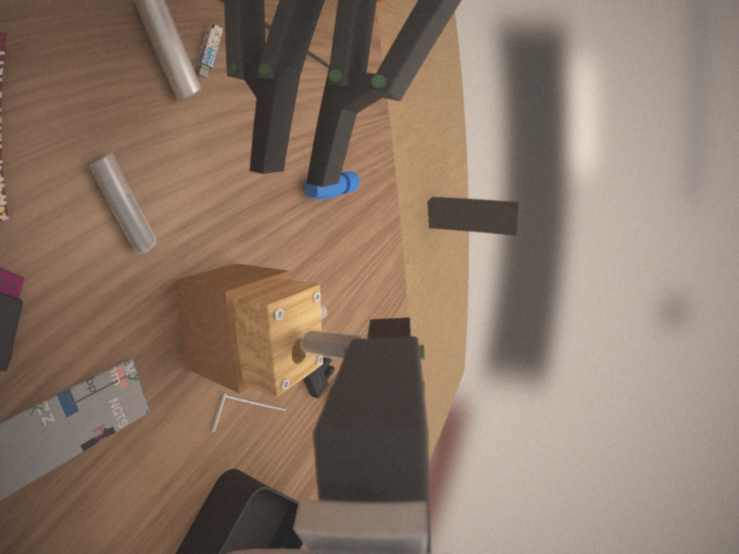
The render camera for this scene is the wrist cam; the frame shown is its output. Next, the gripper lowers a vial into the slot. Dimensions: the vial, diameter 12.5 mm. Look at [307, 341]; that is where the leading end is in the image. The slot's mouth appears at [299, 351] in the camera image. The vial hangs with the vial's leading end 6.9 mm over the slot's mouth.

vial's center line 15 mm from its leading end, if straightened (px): [334, 347]
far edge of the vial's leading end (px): [314, 343]
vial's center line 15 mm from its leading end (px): [333, 344]
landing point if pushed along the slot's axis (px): [296, 338]
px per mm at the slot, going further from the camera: 1.1
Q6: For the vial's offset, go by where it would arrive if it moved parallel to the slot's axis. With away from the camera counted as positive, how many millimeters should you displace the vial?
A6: 5.6 mm
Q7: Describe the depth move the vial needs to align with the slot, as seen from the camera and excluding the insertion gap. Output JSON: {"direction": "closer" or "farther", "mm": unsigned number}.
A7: {"direction": "farther", "mm": 5.6}
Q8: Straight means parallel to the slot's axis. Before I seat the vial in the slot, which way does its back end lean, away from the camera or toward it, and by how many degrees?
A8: Toward the camera, by 5 degrees.
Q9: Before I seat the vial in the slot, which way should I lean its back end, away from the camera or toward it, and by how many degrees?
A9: Away from the camera, by 5 degrees.
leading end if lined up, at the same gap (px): [310, 354]
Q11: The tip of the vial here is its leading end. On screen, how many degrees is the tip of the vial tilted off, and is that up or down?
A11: 5°, down
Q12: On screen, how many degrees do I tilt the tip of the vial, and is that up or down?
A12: 5°, up
